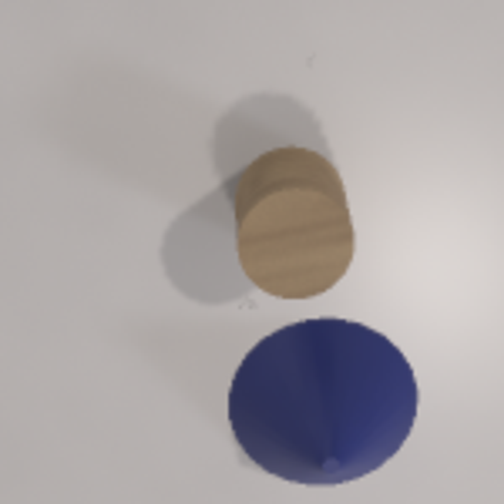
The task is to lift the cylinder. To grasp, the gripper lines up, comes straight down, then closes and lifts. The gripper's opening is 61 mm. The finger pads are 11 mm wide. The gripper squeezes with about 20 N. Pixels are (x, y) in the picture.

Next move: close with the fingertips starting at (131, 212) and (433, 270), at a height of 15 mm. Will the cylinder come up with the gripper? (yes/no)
yes
